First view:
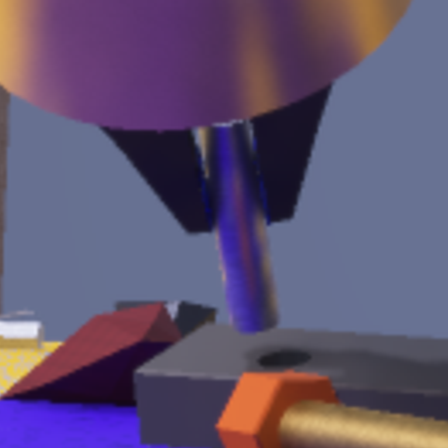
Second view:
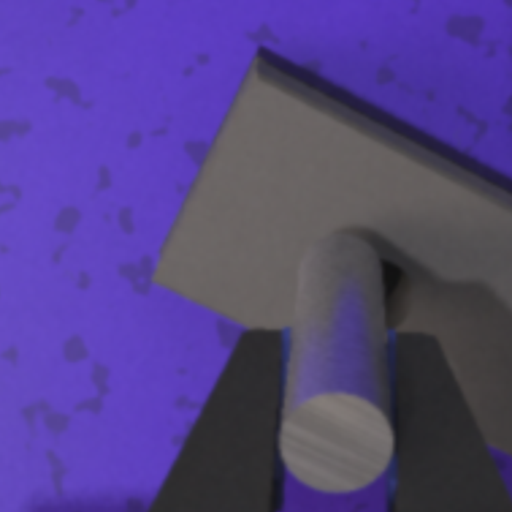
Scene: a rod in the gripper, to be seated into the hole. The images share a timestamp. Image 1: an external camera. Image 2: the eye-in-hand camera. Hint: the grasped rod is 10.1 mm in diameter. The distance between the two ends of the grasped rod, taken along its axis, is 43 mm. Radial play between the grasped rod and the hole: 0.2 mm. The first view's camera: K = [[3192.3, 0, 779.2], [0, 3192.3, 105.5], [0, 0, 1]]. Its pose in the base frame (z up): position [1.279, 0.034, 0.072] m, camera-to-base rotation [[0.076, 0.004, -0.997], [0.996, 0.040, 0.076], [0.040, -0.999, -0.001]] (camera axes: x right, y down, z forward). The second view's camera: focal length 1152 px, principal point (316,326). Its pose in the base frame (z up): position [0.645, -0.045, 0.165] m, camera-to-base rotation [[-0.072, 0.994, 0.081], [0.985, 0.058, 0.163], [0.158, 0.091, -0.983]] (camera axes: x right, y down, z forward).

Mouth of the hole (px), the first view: (284,359)
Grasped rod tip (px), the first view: (256,322)
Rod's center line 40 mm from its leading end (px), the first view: (225,131)
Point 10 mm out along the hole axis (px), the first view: (280,310)
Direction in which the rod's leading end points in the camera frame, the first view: [0.09, 0.94, 0.34]
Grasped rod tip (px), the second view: (340,272)
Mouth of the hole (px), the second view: (373,297)
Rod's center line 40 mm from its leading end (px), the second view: (336,428)
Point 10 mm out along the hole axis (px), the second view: (380,321)
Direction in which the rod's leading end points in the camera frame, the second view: [0.03, -0.40, 0.92]
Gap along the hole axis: 6.3 mm
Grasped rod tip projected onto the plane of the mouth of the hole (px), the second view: (337,258)
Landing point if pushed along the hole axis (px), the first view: (259,353)

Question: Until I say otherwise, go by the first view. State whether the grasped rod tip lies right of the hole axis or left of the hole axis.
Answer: Left

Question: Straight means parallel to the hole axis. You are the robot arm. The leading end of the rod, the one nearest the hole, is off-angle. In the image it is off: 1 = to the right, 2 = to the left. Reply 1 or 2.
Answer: 1

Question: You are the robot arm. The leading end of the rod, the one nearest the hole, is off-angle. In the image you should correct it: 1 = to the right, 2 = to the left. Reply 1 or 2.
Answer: 2

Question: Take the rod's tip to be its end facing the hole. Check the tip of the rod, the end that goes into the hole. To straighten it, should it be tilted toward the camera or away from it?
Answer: Toward the camera

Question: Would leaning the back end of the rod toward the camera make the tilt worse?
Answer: Yes

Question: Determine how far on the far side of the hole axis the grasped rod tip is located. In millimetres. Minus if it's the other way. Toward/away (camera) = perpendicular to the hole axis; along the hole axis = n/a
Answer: 5.3
